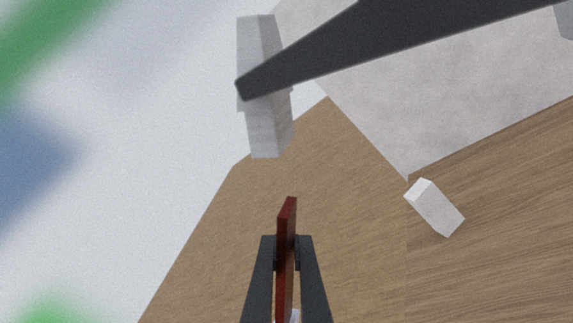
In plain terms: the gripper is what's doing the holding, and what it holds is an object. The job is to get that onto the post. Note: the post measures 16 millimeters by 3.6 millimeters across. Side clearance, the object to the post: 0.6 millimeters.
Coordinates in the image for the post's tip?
(287, 206)
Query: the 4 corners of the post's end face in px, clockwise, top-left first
(287, 195), (297, 197), (287, 218), (276, 217)
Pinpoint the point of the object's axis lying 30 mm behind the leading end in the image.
(260, 46)
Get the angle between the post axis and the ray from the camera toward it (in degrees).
62 degrees
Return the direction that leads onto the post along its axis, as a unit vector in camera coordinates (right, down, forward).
[-0.03, 0.93, 0.36]
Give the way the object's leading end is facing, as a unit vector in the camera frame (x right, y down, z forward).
[0.12, 0.93, 0.34]
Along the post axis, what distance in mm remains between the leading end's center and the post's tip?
23 mm
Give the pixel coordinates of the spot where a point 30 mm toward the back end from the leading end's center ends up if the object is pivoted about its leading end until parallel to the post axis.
(276, 45)
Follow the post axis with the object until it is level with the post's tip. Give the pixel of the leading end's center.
(273, 212)
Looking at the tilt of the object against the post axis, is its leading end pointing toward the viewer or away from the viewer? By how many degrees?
toward, 1 degree
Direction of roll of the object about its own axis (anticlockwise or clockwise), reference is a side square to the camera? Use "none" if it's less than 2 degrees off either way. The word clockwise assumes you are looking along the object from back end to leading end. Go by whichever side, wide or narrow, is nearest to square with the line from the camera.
clockwise
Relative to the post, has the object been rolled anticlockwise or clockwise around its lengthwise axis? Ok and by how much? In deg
clockwise, 1 degree
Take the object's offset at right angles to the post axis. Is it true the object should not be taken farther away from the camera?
No
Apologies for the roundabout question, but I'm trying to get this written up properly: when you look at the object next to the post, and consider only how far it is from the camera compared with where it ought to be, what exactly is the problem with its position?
It's too close to the camera
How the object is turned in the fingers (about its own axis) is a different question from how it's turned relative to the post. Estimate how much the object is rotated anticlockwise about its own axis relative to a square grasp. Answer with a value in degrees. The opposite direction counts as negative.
1
